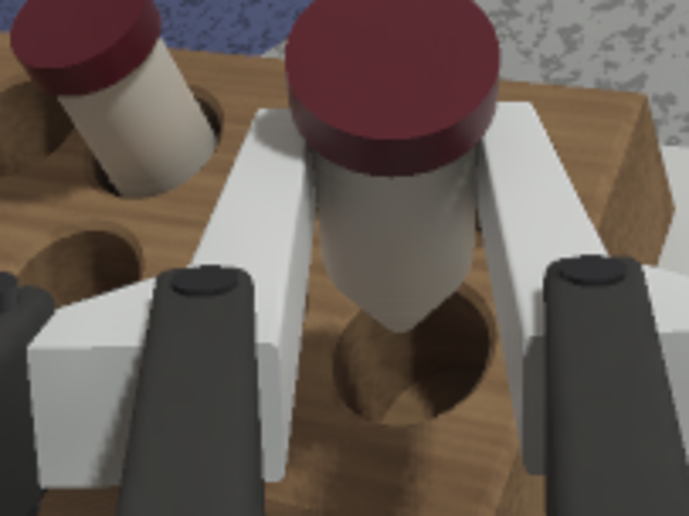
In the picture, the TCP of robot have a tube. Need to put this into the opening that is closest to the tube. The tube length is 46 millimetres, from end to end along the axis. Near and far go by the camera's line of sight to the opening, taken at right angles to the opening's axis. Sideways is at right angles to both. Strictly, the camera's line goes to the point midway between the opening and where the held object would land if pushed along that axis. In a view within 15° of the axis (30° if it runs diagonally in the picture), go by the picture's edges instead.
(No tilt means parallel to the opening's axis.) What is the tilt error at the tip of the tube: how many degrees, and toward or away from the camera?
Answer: 10.4° away from the camera
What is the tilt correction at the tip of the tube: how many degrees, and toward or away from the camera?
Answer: 10.4° toward the camera
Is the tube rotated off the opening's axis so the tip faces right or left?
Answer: Left
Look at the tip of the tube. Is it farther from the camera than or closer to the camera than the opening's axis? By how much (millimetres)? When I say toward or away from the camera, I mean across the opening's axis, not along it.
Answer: Closer, 3.4 mm
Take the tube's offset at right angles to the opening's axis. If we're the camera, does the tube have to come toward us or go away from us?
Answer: away from us
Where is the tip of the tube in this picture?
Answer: [399, 317]
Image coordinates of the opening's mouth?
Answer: [407, 348]
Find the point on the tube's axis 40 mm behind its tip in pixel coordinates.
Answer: [393, 98]
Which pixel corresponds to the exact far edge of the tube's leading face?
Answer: [393, 302]
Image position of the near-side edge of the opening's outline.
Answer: [437, 410]
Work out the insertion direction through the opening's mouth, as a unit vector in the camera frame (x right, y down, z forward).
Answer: [0.29, 0.67, 0.69]
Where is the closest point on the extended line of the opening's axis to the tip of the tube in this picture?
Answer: [383, 299]
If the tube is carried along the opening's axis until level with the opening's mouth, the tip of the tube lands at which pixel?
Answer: [423, 365]
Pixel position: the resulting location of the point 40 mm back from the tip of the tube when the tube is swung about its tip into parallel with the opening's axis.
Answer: [284, 82]
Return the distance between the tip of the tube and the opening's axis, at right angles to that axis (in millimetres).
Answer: 3.5 mm
